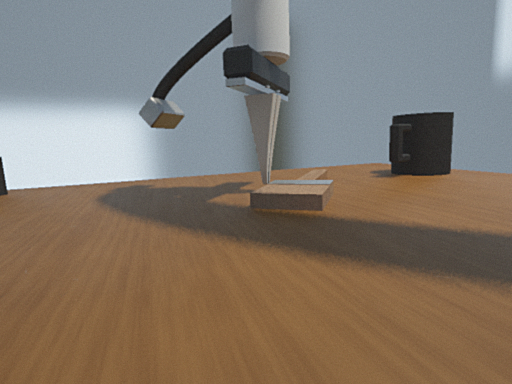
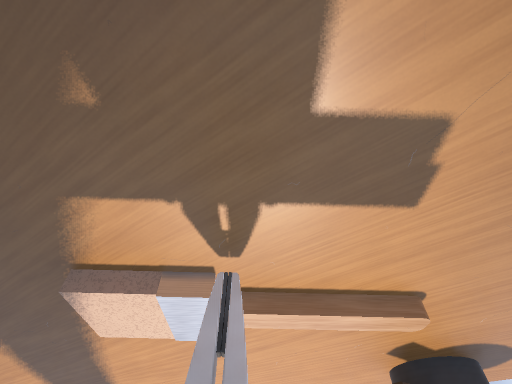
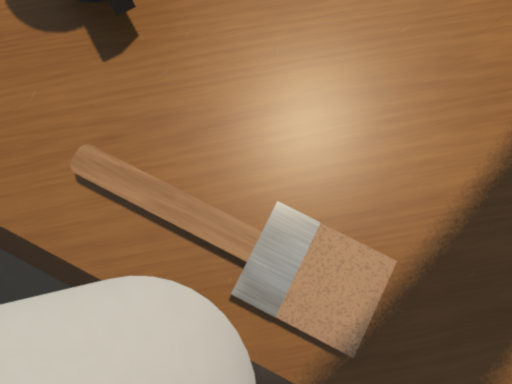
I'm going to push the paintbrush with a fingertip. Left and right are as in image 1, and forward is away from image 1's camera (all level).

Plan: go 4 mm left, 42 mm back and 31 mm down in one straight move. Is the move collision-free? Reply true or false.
false
